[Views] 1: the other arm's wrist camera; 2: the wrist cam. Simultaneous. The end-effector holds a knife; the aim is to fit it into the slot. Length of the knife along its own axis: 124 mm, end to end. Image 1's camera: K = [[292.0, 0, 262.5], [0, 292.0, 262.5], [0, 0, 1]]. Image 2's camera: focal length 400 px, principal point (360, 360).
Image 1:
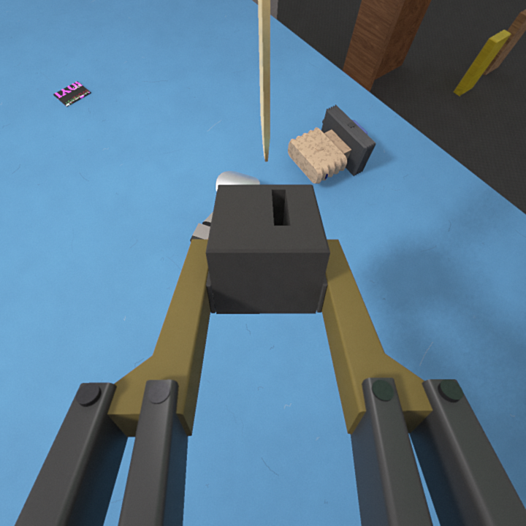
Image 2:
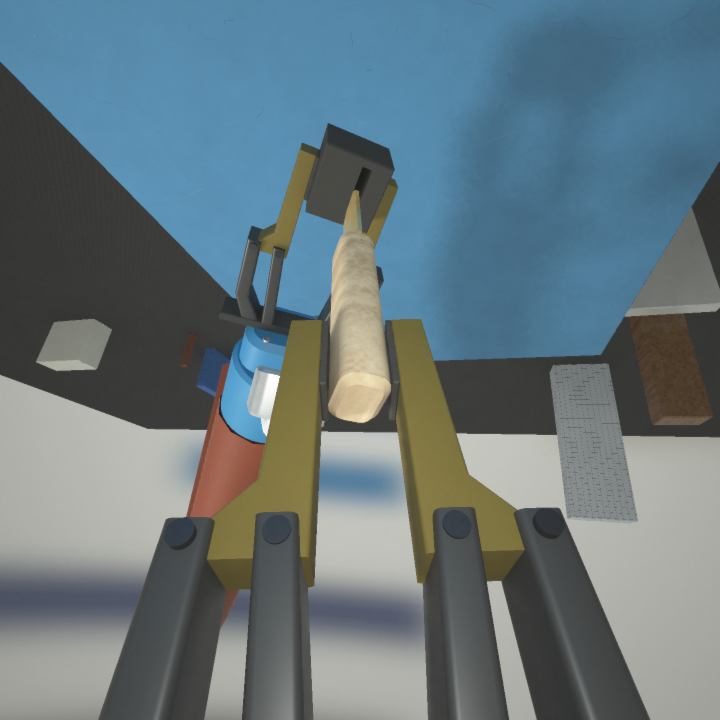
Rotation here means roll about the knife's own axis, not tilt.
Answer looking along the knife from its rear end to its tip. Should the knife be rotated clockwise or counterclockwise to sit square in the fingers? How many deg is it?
Counterclockwise, 19°
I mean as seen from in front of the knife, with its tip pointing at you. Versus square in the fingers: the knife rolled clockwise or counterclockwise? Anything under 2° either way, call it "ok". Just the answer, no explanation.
Counterclockwise
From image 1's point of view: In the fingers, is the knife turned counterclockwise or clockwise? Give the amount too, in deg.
Clockwise, 19°
